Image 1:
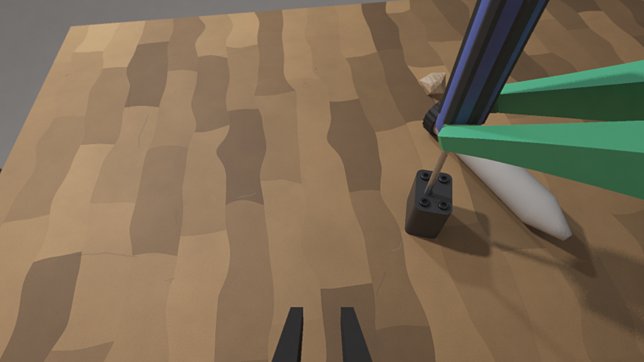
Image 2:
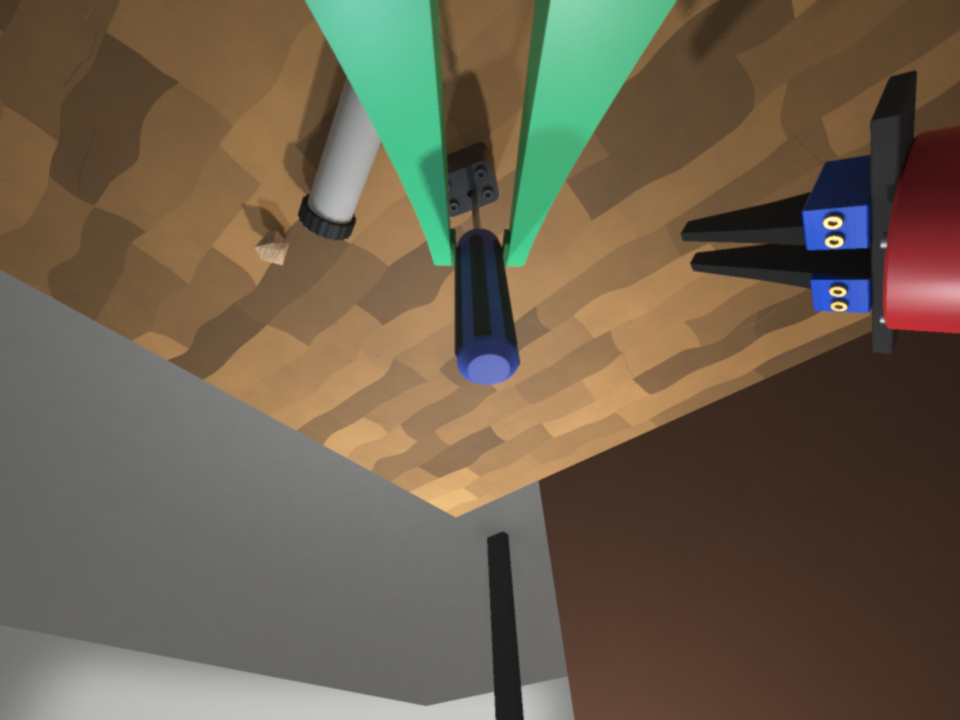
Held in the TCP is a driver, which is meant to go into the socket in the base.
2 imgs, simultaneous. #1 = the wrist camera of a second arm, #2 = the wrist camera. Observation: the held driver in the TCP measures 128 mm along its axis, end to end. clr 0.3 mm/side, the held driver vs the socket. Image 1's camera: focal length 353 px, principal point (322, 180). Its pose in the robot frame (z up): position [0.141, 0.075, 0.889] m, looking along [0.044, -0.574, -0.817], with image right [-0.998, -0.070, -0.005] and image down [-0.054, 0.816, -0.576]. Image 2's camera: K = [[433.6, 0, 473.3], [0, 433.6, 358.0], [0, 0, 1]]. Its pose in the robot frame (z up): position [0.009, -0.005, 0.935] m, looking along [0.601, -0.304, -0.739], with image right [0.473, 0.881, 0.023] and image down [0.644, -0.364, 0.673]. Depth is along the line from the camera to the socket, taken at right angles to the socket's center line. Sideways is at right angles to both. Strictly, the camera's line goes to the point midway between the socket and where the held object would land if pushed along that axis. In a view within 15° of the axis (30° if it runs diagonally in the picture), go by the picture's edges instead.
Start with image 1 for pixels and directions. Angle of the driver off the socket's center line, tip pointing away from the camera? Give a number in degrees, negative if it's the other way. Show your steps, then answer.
If it were straight, the driver would be seen about 36° from end-on
It's seen about 36° from end-on
Its tail end leans 36 - 36 = 0°
Final answer: 0

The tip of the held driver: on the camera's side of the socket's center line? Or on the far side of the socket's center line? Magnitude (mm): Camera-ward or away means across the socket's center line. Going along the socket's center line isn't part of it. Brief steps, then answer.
Image 1: tip at (427, 193), socket at (429, 192)
Image 2: tip at (474, 195), socket at (470, 193)
Let g be the gap along the axis, d the offset away from image 1's camera, and s the offset to the right in image 1
s ≈ -1.1 mm
In image 1 it looks -1.3 mm out along the axis: 0.6 g + 0.8 d = -1.3
In image 2 it looks 1.8 mm across the axis (right is positive): -1.0 d - 0.03 s = 1.8
Solving: g = 0.2 mm, d = -1.8 mm
Final answer: camera's side, 1.8 mm

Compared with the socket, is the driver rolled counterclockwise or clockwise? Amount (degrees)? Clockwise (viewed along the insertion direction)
Unclear from this view: somewhere between 36 degrees clockwise and 2 degrees clockwise. I'd look again from closer, or from another side.
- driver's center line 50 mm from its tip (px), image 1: (452, 135)
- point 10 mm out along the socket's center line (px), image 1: (434, 182)
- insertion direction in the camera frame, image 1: [0.01, 0.58, 0.82]
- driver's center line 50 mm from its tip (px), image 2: (478, 242)
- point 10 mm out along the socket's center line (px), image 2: (471, 201)
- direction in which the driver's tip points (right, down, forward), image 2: [-0.03, -0.67, 0.74]
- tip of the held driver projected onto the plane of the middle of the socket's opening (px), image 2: (474, 195)
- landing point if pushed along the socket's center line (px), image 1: (426, 193)

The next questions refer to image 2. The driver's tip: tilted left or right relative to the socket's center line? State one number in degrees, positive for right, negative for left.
-1

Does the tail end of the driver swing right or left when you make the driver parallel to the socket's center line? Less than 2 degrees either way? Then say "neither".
neither
